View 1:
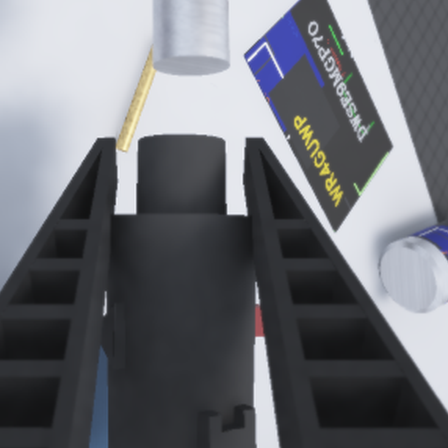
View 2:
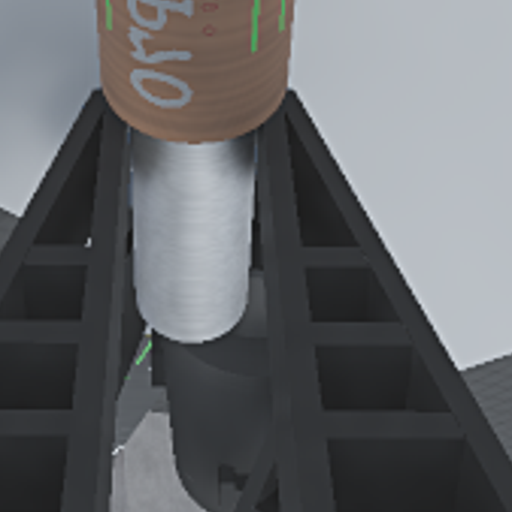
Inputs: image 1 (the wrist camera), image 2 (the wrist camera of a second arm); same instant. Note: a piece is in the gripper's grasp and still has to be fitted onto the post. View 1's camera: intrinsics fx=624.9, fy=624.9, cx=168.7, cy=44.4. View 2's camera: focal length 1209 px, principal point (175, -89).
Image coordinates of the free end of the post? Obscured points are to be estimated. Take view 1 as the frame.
(191, 66)
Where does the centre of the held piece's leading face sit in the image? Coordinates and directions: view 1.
(181, 140)
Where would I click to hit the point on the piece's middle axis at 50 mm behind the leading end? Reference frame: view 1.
(180, 415)
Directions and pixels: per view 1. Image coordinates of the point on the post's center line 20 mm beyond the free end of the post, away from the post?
(192, 180)
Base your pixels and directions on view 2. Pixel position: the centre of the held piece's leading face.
(259, 224)
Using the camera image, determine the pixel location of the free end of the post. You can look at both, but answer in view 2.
(191, 291)
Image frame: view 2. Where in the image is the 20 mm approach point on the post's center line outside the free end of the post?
(190, 376)
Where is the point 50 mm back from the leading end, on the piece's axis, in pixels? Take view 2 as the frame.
(246, 400)
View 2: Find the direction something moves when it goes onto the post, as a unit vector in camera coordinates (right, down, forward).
[0.00, -0.78, -0.63]
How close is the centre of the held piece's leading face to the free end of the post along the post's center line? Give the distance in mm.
10.1 mm
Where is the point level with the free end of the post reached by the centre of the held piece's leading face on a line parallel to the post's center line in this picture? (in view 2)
(262, 178)
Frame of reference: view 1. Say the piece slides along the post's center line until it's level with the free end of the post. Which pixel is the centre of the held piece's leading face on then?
(181, 91)
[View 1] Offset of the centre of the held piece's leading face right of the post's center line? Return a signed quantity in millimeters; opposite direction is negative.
-2.0
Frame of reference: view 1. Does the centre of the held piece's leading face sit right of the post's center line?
No
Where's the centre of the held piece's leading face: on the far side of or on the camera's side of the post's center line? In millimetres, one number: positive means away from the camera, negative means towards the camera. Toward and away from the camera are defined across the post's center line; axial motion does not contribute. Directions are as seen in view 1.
20.0
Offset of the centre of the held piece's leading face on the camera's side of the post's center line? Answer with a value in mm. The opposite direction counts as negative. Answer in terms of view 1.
-20.0
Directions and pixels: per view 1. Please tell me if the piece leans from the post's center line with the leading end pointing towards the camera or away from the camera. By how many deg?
Towards, 1 deg
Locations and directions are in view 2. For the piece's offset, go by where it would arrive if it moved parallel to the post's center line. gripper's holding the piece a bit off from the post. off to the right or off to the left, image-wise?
to the right
